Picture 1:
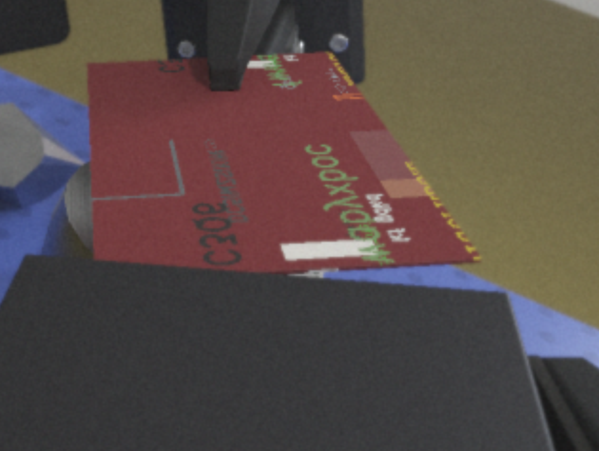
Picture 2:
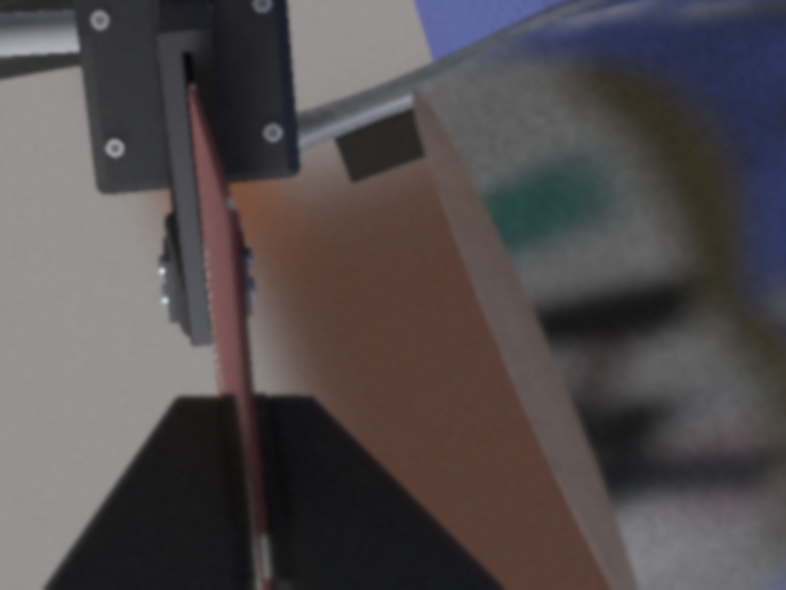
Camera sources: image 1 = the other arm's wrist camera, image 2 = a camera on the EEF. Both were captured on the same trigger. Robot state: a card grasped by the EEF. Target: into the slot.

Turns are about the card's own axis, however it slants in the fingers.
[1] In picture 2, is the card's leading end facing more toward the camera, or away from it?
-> away

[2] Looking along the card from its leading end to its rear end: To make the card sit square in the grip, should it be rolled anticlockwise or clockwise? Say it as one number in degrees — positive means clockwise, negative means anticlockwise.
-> -5

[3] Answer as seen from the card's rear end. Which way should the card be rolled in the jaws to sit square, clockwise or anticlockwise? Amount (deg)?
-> clockwise, 5°

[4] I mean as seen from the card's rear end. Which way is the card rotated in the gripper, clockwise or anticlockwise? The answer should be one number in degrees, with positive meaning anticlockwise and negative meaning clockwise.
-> 5

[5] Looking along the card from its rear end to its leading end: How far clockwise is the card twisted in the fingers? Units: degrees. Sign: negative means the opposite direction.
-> -5
